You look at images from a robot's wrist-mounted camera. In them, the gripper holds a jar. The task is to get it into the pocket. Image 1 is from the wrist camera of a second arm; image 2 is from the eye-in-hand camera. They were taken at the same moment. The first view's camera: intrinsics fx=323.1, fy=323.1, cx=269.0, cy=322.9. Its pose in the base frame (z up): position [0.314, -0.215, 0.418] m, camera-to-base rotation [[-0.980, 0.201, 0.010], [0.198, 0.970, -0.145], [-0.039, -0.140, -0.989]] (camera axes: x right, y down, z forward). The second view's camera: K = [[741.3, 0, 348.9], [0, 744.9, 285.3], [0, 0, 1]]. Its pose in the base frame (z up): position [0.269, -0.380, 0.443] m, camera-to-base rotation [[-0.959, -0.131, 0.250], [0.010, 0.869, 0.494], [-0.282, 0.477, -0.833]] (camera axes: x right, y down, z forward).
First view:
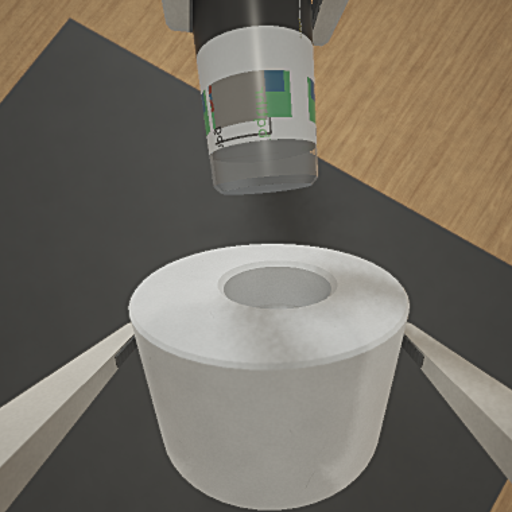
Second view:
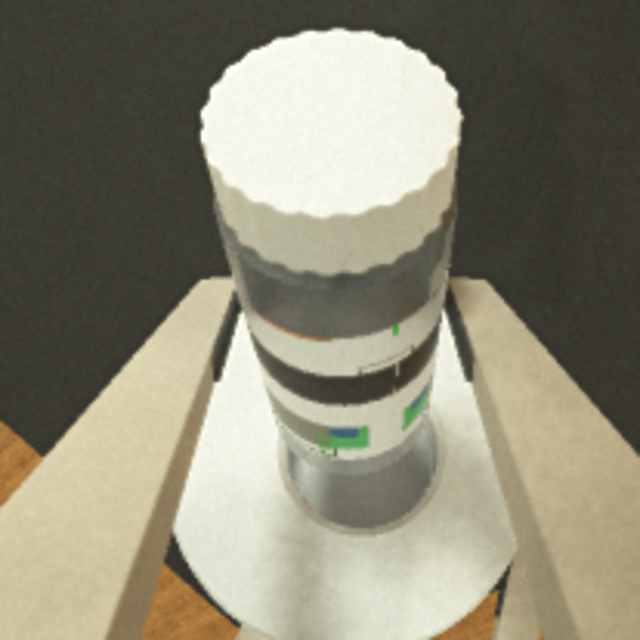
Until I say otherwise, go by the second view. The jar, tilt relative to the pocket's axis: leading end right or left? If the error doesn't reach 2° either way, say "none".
none

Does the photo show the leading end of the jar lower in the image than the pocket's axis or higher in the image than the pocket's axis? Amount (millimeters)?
higher, 5.6 mm

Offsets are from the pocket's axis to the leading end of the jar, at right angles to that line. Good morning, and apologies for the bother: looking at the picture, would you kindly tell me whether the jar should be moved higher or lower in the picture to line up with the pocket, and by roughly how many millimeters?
Lower, by 5.6 mm

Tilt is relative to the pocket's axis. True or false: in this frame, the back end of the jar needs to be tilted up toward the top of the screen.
False

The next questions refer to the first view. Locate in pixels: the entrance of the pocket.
(277, 280)

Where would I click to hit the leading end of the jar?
(266, 189)

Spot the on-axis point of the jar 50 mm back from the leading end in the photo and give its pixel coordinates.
(250, 3)

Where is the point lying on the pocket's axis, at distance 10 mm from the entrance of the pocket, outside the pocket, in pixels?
(277, 255)

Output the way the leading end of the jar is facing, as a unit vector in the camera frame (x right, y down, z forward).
[0.09, 0.95, 0.31]

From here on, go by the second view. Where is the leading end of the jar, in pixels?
(351, 402)

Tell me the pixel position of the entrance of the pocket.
(361, 446)

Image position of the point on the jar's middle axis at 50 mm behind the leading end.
(342, 276)

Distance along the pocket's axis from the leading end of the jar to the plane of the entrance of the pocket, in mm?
31.4 mm

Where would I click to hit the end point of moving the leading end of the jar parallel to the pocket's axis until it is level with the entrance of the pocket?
(353, 424)

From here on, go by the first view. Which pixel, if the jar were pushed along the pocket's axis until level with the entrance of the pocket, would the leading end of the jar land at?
(267, 276)

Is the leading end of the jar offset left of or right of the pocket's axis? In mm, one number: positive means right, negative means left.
-3.6

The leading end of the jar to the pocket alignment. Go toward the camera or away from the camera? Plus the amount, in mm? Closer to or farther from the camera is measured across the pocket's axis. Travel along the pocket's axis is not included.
toward, 4.8 mm

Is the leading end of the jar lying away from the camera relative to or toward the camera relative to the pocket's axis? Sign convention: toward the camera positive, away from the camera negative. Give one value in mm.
-4.8
